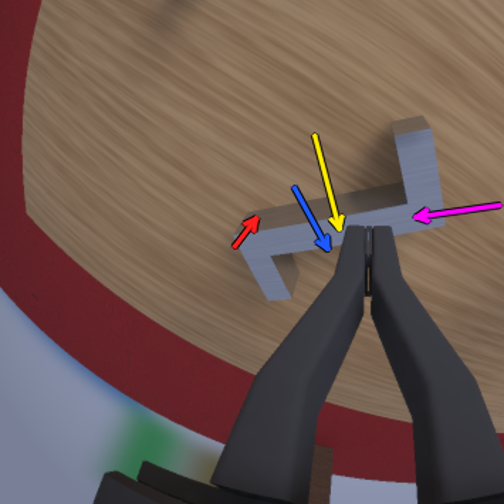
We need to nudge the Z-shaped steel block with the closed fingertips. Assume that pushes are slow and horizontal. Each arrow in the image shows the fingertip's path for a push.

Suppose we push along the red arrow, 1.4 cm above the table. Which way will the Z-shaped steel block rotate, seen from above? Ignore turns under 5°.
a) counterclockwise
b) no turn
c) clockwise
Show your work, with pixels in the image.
The push goes from (234, 246) to (256, 218).
In the image, it goes mostly up.
The center of mass is at (336, 219).
The push's line passes left of the center of mass.
Pushing up, left of the center of mass, turns it clockwise.
Answer: c
